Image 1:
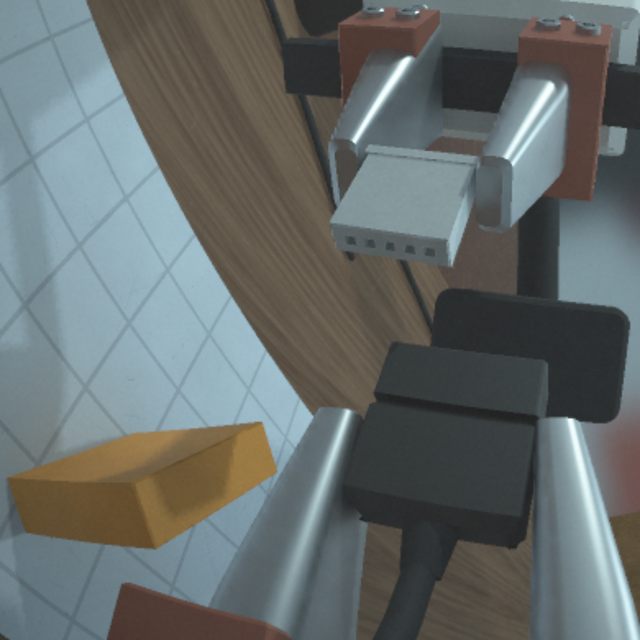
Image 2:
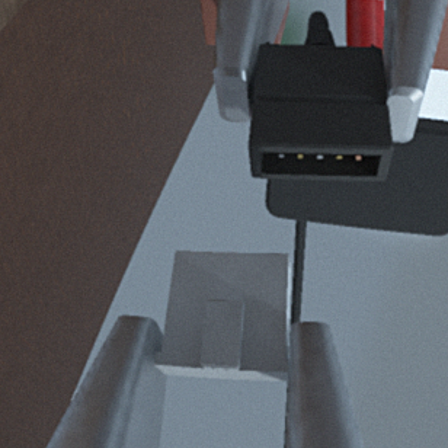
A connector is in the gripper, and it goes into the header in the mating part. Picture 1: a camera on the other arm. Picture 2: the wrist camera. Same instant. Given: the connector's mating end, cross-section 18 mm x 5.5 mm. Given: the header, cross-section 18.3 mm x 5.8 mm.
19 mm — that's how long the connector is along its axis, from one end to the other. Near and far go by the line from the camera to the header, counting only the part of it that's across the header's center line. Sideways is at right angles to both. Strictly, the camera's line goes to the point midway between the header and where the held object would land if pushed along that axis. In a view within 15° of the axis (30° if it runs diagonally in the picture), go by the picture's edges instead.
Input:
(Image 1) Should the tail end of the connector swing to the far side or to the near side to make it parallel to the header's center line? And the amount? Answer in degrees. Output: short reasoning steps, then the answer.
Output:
Leading end at [389, 246]
10 mm back along its center line: [409, 200]
If it were straight, that would be at [409, 200]
The difference has a component of 0.0 px to the near side
At about 4.61 px/mm, that's 0.0 / 4.61 = 0.0 mm
Its tail end leans asin(0.0 / 10) = 0° that way
Answer: 0 deg

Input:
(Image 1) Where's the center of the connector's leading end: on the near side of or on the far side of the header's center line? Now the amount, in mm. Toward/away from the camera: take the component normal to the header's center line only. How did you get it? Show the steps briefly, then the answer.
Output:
Image 1: leading end at [389, 246], header at [470, 368]
Image 2: leading end at [233, 259], header at [319, 164]
Let g be the gap along the axis, d the offset away from image 1's camera, and s the offset to the right in image 1
s ≈ -16.4 mm
In image 1 it looks 13.5 mm out along the axis: 0.85 g - 0.52 d - 0.06 s = 13.5
In image 2 it looks -13.8 mm across the axis (right is positive): -0.31 d + 0.95 s = -13.8
Solving: g = 11.2 mm, d = -5.7 mm
Answer: near side, 5.7 mm

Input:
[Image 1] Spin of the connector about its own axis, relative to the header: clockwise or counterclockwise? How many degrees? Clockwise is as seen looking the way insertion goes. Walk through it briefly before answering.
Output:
Across its leading end, its midline runs from [332, 237] to [449, 255]
Matched to the header, that would run from [332, 239] to [449, 252]
So it's rolled about 3° counterclockwise
Answer: counterclockwise, 3 deg
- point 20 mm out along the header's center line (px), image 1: [497, 265]
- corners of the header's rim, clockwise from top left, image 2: [259, 151], [381, 154], [376, 176], [260, 174]
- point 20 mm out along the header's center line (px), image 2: [319, 286]
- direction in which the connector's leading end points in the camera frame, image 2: [0.01, -0.76, 0.65]
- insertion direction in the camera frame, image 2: [0.01, -0.76, 0.65]
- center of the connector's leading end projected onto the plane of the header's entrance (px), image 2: [239, 201]
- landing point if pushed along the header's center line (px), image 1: [363, 305]

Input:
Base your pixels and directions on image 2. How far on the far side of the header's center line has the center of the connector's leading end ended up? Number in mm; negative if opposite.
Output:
+12.1
